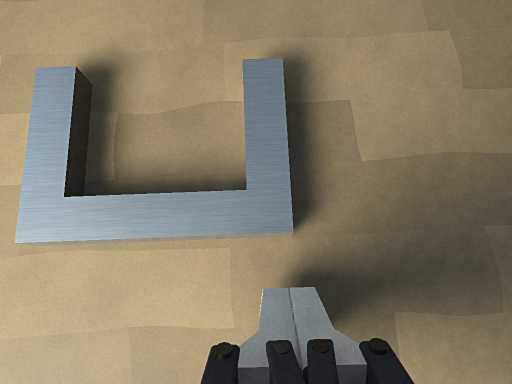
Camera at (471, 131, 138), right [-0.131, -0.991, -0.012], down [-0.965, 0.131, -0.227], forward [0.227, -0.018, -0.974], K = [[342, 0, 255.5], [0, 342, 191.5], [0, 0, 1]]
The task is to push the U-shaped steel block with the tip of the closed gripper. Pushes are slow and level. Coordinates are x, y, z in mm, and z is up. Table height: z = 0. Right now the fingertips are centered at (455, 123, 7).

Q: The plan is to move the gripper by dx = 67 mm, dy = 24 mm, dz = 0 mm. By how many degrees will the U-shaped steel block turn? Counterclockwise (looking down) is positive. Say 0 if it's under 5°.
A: 27

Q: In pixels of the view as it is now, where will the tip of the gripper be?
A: (204, 149)
